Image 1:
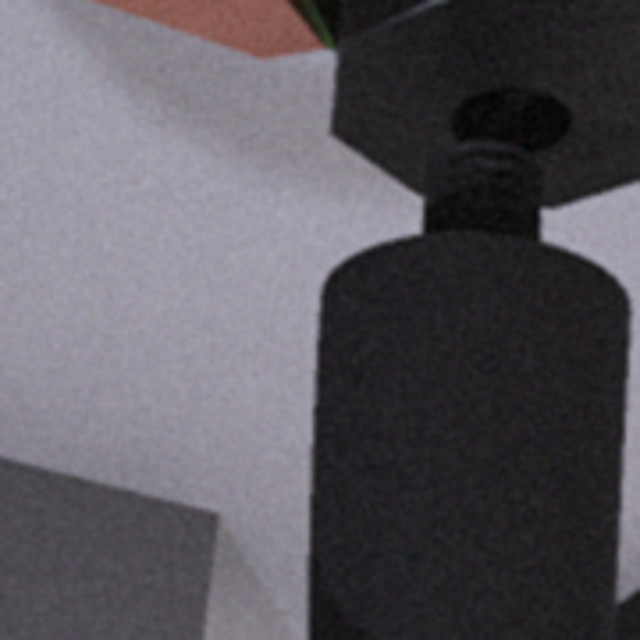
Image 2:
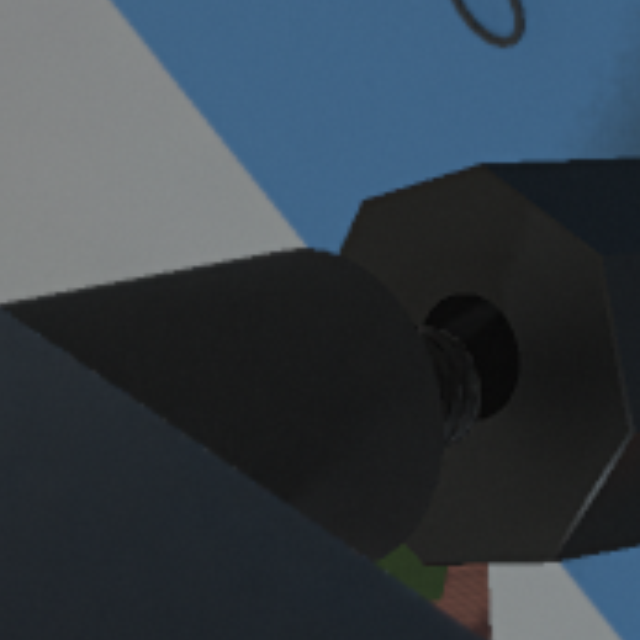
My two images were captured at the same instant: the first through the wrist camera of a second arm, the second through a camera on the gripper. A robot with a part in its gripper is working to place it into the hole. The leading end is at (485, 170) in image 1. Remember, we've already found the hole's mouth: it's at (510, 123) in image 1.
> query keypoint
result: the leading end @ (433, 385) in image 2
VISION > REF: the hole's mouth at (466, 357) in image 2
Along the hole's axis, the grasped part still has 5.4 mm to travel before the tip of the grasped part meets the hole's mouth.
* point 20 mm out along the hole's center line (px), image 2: (274, 378)
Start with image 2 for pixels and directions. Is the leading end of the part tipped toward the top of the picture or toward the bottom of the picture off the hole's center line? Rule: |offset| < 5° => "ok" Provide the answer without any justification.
ok
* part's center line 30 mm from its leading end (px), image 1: (464, 523)
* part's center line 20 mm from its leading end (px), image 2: (241, 421)
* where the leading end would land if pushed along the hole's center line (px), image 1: (485, 116)
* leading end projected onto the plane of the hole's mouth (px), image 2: (483, 379)
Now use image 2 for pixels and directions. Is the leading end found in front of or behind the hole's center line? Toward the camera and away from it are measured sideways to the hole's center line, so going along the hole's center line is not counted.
in front
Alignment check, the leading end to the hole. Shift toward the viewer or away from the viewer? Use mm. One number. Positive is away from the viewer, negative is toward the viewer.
1.3
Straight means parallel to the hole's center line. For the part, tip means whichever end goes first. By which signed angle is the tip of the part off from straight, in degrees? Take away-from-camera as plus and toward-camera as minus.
+2.4°
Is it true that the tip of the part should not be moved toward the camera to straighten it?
No
